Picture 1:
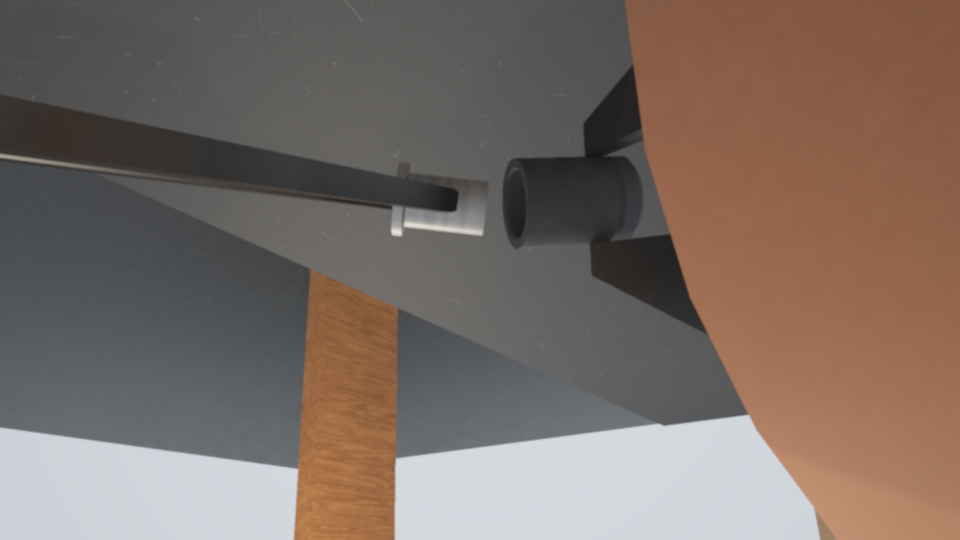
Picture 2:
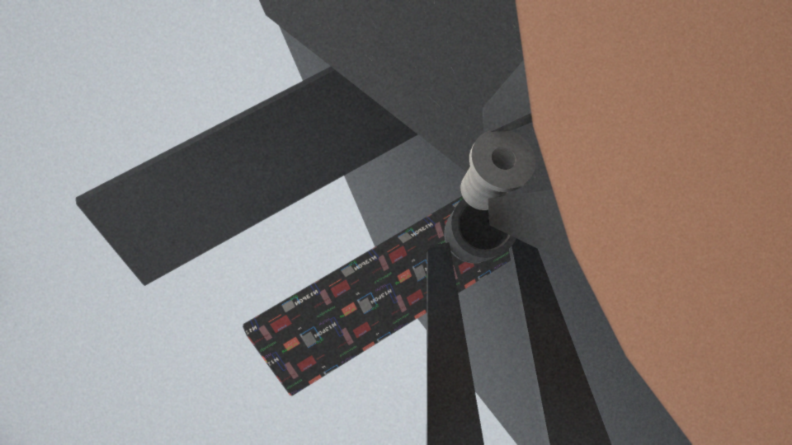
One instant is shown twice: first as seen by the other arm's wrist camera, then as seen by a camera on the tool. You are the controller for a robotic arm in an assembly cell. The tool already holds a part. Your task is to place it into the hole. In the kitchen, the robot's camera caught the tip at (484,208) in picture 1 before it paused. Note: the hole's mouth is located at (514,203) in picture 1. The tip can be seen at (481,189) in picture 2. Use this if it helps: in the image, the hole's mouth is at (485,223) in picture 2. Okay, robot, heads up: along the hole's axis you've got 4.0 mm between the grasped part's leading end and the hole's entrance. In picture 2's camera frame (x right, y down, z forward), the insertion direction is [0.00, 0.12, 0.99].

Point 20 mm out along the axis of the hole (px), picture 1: (415,207)
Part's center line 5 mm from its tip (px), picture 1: (461,205)
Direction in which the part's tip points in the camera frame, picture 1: [0.99, 0.11, 0.05]
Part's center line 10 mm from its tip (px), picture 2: (493,173)
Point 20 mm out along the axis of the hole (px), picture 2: (498,212)
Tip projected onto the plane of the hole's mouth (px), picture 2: (479,192)
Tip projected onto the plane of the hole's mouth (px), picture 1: (503,207)

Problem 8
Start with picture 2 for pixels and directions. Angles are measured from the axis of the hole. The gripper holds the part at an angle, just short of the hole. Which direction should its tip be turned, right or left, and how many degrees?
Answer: Right, 8 degrees

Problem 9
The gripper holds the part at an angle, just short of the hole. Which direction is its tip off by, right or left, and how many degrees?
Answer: Left, 8 degrees

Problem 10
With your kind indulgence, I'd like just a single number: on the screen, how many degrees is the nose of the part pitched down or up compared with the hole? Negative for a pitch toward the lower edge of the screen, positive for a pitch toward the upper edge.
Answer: -13°

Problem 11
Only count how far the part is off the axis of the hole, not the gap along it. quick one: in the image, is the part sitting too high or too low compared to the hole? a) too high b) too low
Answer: a

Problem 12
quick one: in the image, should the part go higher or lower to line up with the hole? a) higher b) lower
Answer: b
